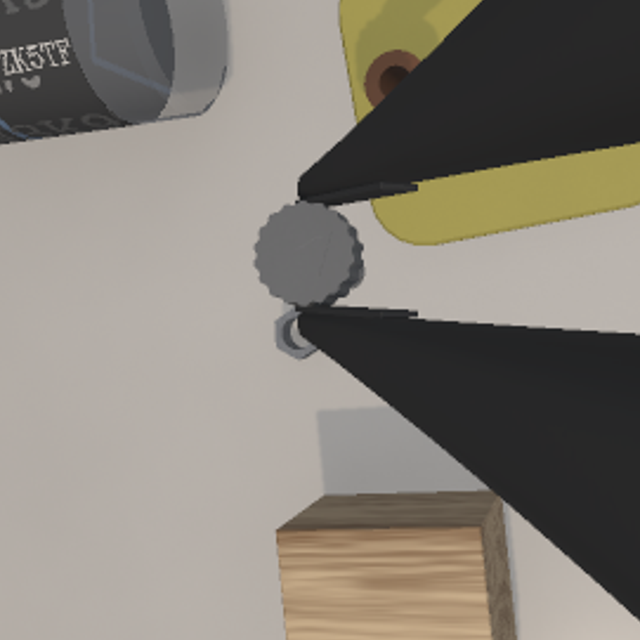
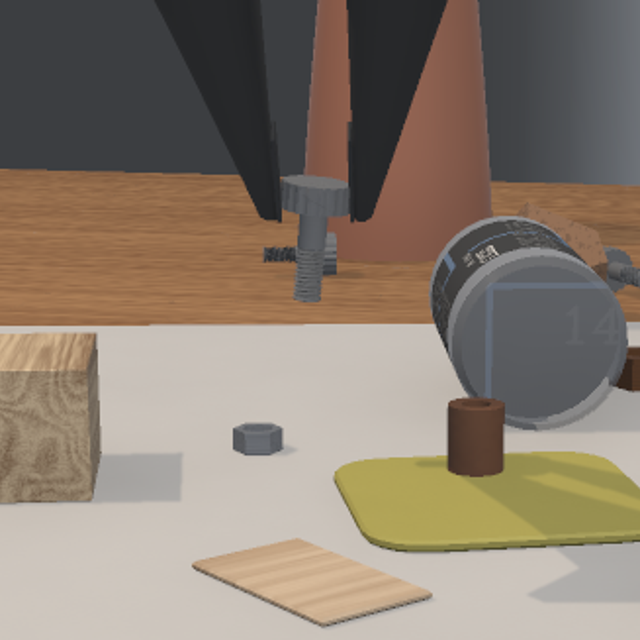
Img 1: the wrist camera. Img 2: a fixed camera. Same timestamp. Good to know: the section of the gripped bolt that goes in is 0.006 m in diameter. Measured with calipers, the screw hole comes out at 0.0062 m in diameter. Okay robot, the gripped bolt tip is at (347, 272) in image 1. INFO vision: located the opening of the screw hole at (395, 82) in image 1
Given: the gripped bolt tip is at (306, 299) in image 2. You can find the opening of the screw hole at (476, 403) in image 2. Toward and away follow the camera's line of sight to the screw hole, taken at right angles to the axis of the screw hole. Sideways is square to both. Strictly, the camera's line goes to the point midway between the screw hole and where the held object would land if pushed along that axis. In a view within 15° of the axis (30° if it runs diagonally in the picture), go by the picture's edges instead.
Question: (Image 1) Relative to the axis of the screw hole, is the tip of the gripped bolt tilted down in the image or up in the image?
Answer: Down
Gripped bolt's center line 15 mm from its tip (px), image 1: (322, 261)
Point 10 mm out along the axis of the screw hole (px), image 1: (380, 69)
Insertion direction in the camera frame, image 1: [0.31, 0.00, 0.95]
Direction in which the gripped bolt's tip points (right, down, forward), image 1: [0.26, 0.10, 0.96]
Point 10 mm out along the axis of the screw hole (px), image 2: (476, 356)
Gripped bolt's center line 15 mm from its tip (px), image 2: (312, 227)
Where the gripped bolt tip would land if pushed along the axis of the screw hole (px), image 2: (307, 400)
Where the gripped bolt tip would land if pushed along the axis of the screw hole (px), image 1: (382, 273)
